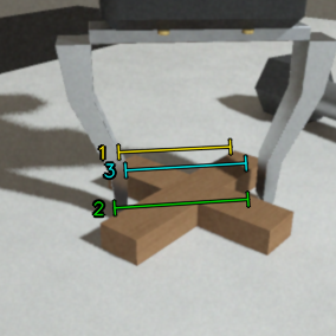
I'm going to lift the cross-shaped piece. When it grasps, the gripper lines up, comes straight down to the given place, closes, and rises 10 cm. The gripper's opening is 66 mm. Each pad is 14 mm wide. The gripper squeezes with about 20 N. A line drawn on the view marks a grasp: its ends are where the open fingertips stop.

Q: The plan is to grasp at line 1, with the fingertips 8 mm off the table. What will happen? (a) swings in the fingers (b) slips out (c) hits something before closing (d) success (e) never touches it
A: e
